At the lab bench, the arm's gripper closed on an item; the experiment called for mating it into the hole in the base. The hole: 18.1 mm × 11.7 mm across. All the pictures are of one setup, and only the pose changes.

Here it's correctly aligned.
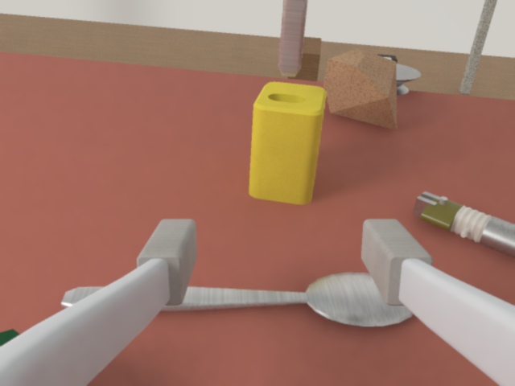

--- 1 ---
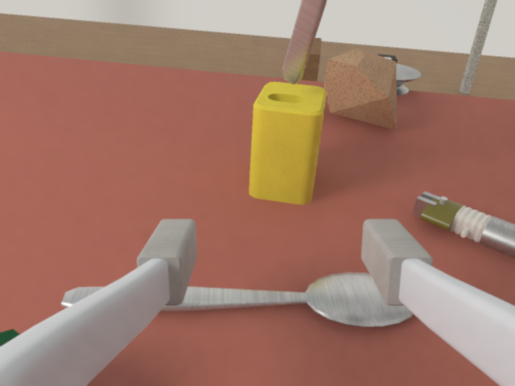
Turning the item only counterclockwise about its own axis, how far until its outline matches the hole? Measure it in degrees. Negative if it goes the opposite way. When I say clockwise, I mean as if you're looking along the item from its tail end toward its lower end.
22
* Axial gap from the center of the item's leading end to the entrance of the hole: 6.9 mm

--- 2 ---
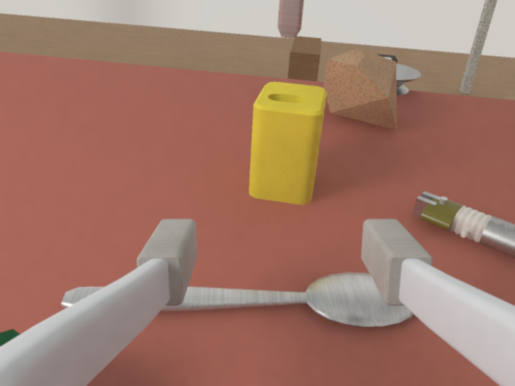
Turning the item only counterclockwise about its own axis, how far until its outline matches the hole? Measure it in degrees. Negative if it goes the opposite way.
0
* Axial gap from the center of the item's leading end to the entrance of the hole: 28.0 mm

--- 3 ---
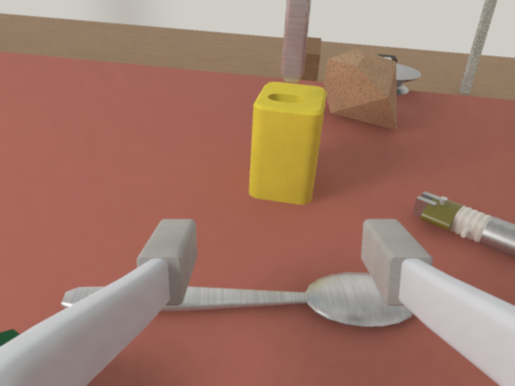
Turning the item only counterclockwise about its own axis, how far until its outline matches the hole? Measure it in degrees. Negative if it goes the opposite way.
0
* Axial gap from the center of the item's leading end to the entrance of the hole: 8.6 mm

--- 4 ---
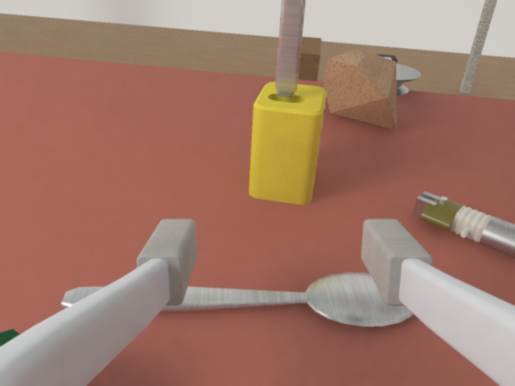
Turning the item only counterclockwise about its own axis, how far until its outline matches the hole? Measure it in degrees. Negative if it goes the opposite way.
0
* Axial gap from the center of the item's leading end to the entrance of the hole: 0.2 mm

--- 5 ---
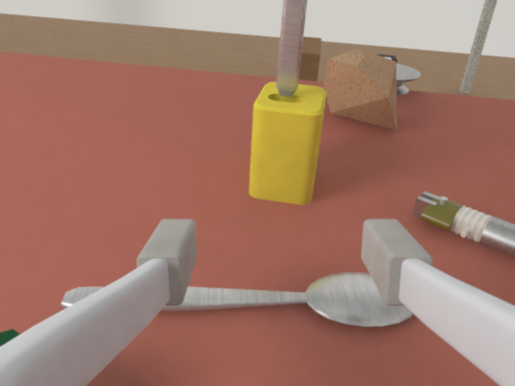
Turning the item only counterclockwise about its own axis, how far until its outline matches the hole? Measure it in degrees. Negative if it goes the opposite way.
0
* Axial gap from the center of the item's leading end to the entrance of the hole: 0.2 mm

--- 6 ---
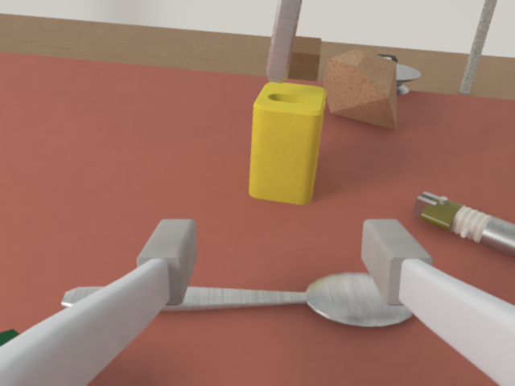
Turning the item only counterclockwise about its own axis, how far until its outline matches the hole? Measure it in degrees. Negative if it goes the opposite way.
1
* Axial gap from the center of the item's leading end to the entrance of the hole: 7.1 mm

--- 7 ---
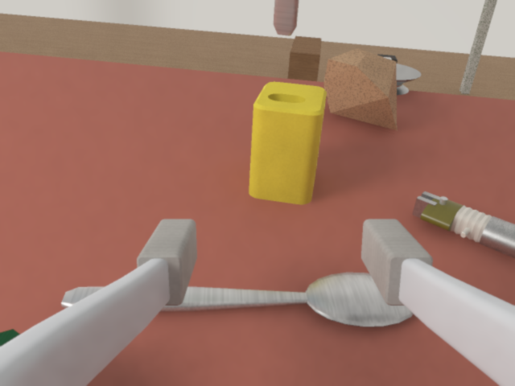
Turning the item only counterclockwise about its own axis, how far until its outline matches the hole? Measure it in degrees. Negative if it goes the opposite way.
5
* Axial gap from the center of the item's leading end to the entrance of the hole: 28.9 mm
